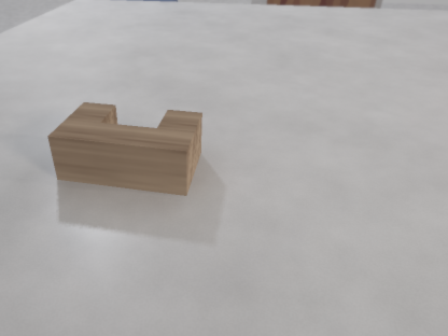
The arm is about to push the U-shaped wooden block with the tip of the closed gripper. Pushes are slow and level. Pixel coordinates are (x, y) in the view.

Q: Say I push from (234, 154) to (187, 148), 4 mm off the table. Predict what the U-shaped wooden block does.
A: It slides, and turns counterclockwise by about 10° (seen from above).
